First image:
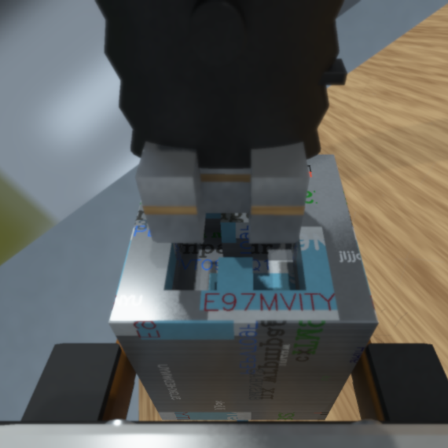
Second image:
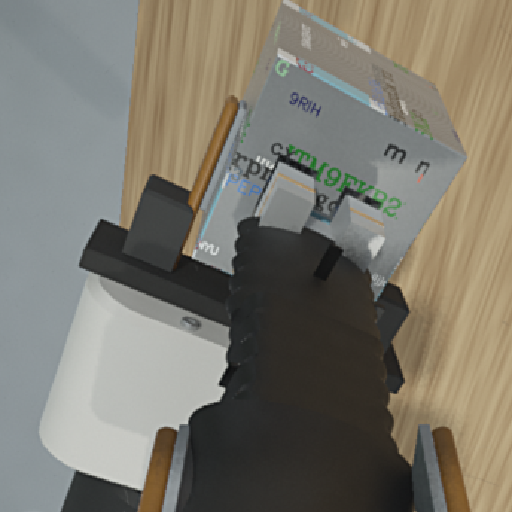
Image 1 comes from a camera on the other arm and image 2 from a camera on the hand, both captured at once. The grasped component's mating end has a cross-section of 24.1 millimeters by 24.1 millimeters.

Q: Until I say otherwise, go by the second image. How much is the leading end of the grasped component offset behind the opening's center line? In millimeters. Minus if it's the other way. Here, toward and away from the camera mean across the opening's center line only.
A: -2.8
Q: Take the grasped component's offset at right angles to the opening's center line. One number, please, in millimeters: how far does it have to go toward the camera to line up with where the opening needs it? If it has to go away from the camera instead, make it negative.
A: -2.8 mm
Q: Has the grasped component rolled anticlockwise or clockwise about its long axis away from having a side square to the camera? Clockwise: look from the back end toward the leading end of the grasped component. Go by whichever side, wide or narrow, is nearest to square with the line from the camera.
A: Clockwise
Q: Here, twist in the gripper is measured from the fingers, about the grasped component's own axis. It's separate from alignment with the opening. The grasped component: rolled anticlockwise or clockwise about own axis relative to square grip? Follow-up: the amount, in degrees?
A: 26° clockwise
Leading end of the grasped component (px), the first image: [227, 199]
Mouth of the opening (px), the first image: [235, 239]
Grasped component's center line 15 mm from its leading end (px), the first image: [224, 122]
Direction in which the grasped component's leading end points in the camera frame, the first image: [0.00, 0.61, 0.79]
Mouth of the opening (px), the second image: [306, 227]
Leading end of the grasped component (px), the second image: [305, 232]
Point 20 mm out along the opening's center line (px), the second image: [307, 270]
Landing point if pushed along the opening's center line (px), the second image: [305, 216]
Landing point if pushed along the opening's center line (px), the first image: [229, 230]
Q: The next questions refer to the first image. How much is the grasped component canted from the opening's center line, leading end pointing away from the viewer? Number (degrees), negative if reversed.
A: 0
